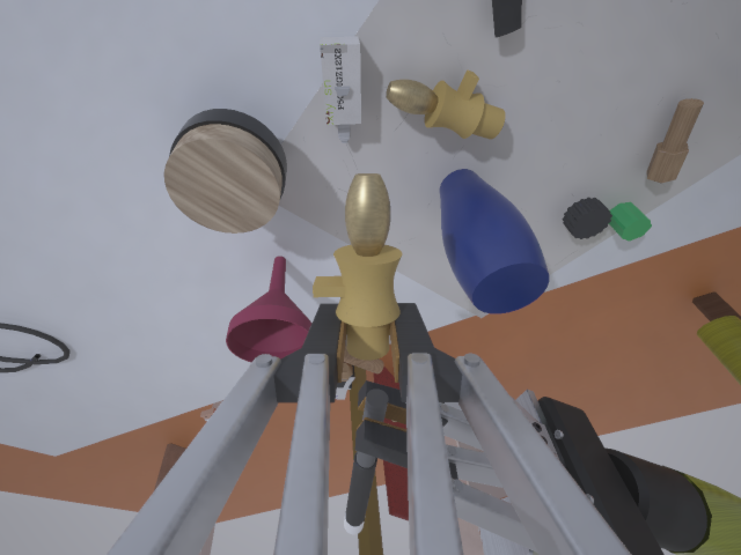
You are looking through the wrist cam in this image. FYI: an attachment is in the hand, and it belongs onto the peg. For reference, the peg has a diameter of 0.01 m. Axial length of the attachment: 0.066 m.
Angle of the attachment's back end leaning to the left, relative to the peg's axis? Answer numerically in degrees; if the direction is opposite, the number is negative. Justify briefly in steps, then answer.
Leading end at (368, 348)
50 mm back along its center line: (367, 224)
If it were straight, that would be at (384, 235)
The difference has a component of 20.1 px to the left
At about 3.02 px/mm, that's 20.1 / 3.02 = 6.7 mm
Its back end leans asin(6.7 / 50) = 8° that way, so its leading end points to the right
=> 8

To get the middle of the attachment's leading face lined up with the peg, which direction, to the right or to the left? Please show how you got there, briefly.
Leading end at (368, 348), peg at (377, 397)
Gap along the axis ≈ 30.9 mm
Pushed straight on, it lands at (360, 398)
Its miss has a component of 16.4 px to the left
Scale that way ≈ 2.25 px/mm
Offset = 16.4 / 2.25 = 7.3 mm
=> right

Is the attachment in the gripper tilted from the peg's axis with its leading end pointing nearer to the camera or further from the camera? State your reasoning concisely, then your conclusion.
If it were straight, the attachment would be seen about 46° from end-on
It's seen about 56° from end-on
Its back end leans 56 - 46 = 10° further from the camera, so its leading end points nearer to the camera
=> nearer

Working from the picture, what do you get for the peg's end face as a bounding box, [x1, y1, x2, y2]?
[366, 388, 388, 407]

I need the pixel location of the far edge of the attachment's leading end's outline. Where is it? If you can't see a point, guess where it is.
(371, 336)

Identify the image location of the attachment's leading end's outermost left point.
(347, 346)

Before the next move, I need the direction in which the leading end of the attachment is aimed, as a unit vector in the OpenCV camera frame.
[0.00, 0.93, 0.38]
